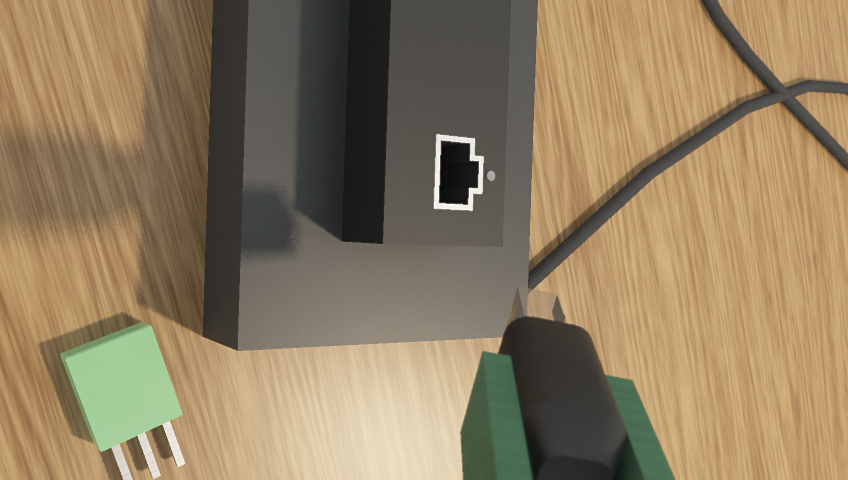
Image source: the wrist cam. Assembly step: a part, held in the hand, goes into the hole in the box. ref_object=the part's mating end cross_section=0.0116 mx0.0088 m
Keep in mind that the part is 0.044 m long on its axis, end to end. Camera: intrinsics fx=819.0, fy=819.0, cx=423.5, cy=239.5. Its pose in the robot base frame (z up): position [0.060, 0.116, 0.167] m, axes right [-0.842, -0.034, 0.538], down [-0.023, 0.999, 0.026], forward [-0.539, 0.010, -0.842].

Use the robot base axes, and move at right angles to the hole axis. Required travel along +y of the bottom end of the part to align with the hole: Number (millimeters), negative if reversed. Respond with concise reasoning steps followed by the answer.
Move toward the bottom of the picture ≈ -25.6 mm, along [0.01, 1.00, 0.00]
Move to the far side ≈ 1.4 mm, along [-1.00, 0.01, 0.00]
y: -25.6 × 1.0 + 1.4 × 0.01 = -25.6 mm
Answer: -25.6
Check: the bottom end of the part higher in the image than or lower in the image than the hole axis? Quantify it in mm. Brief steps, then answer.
Leading end at (528, 320), hole at (454, 173)
Gap along the axis ≈ 25.3 mm
Pushed straight in, it lands at (442, 306)
Its miss has a component of 133.6 px toward the bottom of the picture
Scale that way ≈ 5.23 px/mm
Offset = 133.6 / 5.23 = 25.5 mm
Answer: 25.5 mm lower
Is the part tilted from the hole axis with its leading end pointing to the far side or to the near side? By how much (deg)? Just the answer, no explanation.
32° to the far side
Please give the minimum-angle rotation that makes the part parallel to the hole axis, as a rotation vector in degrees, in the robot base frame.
[22, -31, 0]
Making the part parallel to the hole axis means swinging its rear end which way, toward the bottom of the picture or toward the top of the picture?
Up
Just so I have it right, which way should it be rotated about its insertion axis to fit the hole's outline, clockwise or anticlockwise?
Anticlockwise
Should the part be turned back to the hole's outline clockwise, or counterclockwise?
counterclockwise
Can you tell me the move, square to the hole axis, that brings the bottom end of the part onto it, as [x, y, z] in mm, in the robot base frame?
[-1.8, -25.5, 0.0]
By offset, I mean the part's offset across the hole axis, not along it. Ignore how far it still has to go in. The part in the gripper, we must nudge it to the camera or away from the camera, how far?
Away from the camera, 1.4 mm.
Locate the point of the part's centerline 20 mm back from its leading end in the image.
(543, 385)
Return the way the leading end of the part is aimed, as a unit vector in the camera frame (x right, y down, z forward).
[0.01, -0.37, 0.93]
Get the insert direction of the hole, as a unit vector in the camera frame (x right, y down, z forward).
[-0.54, -0.03, 0.84]
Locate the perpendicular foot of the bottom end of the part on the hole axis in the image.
(541, 166)
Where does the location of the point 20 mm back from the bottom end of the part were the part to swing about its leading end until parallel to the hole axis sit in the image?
(617, 335)
